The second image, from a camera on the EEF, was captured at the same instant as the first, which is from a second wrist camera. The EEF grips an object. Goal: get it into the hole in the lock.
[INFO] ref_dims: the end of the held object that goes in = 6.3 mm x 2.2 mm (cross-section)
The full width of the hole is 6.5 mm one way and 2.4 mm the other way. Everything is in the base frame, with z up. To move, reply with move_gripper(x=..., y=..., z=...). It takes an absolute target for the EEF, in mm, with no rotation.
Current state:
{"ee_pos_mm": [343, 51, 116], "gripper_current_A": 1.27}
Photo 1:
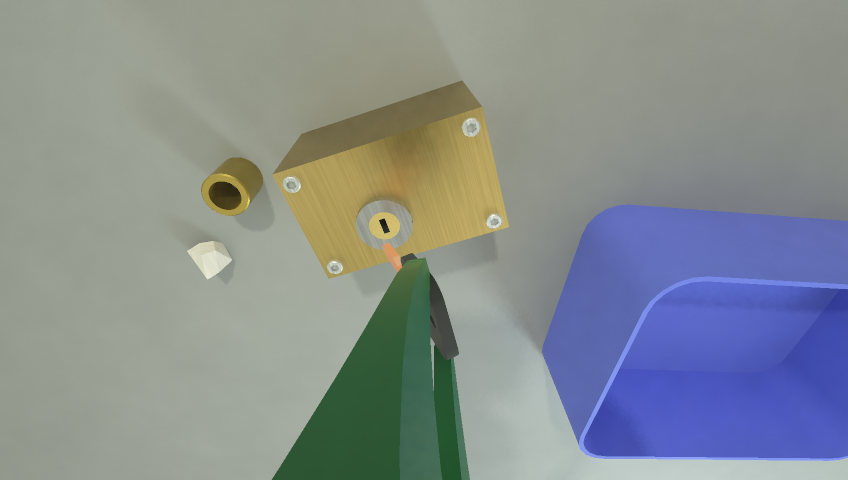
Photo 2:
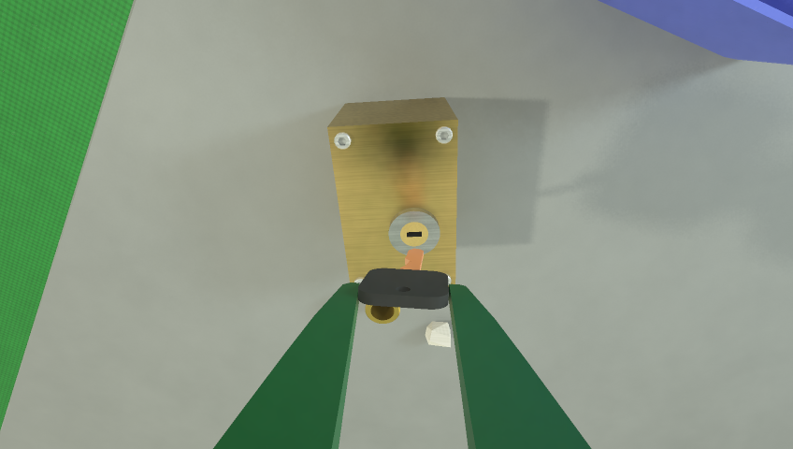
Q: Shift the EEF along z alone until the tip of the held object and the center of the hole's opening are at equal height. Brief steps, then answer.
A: Now at [343, 51, 116]
Move by [0, 0, -16]
x: 343 + 0 = 343
y: 51 + 0 = 51
z: 116 - 16 = 100
Final answer: move_gripper(x=343, y=51, z=100)
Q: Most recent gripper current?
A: 1.27 A
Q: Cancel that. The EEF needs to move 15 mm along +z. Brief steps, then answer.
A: Now at [343, 51, 116]
Move by [0, 0, 15]
x: 343 + 0 = 343
y: 51 + 0 = 51
z: 116 + 15 = 131
Final answer: move_gripper(x=343, y=51, z=131)
